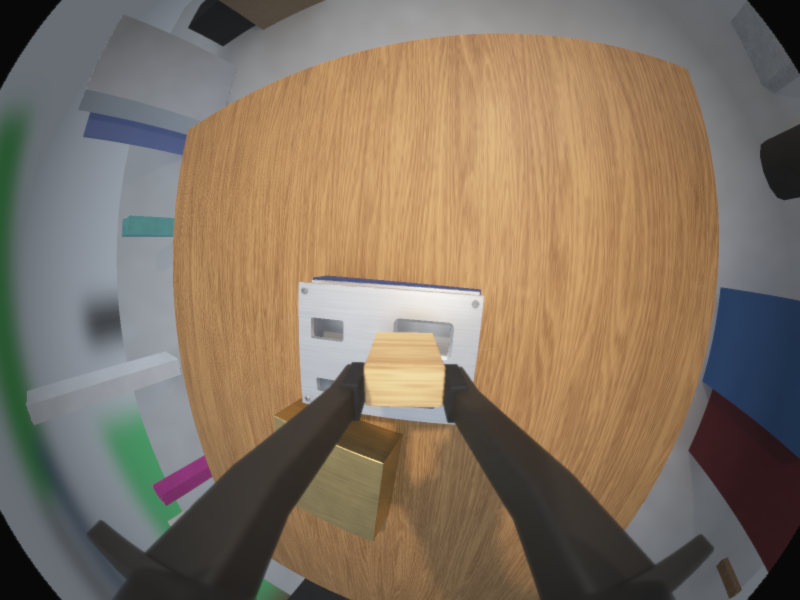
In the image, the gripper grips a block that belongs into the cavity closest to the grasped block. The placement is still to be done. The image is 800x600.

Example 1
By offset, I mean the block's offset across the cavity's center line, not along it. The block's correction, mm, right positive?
9.2 mm
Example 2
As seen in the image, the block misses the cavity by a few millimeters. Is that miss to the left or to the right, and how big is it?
To the left, 9.2 mm
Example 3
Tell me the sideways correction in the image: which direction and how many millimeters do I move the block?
Right, 9.2 mm
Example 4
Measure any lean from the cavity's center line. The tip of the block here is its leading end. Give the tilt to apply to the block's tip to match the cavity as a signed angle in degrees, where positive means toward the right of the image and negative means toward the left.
+7°
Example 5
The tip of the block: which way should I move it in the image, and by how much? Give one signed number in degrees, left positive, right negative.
-7°
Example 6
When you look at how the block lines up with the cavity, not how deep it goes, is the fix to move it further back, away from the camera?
No
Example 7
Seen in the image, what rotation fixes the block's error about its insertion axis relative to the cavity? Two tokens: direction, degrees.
clockwise 2
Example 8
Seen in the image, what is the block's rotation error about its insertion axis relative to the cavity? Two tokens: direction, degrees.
anticlockwise 2
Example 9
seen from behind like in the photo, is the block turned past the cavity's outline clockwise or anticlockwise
anticlockwise
